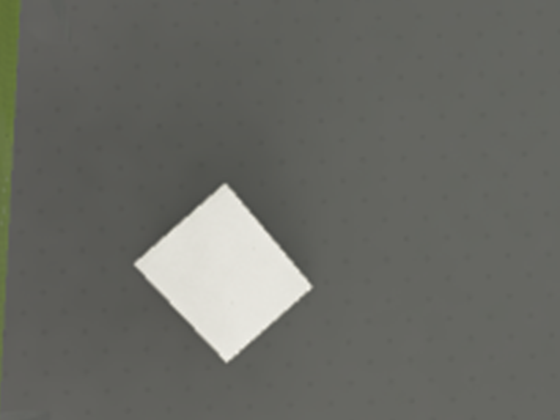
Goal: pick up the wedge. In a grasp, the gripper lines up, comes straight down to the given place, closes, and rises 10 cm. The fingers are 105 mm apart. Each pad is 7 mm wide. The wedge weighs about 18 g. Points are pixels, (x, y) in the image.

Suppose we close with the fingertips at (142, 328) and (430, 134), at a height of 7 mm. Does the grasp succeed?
Yes.
